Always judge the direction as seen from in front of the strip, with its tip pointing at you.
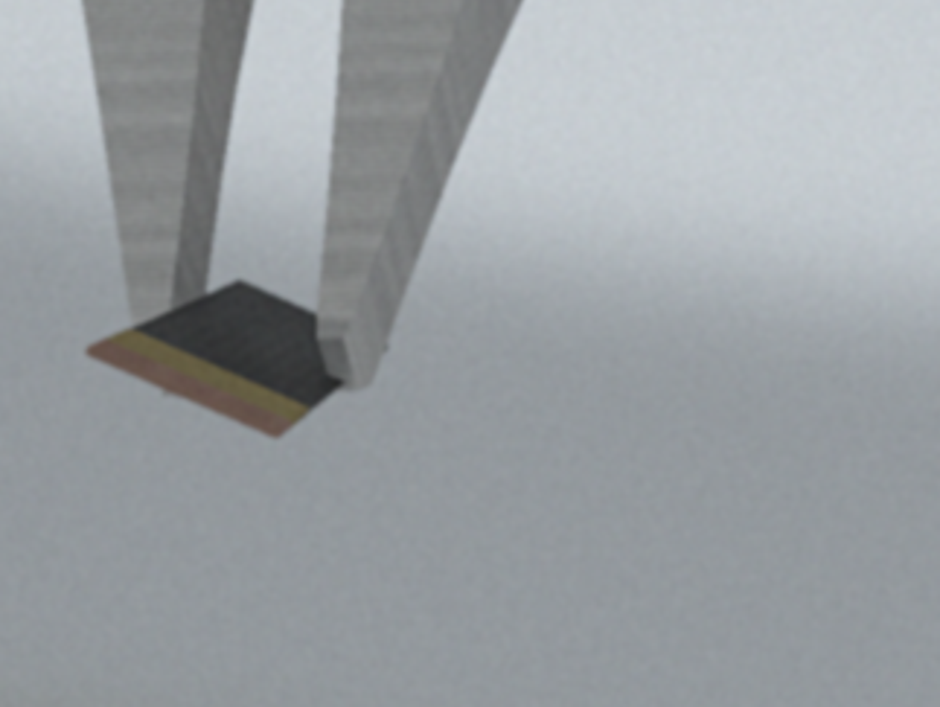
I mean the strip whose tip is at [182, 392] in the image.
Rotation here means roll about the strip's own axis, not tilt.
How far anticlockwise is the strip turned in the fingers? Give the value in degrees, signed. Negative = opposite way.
-26
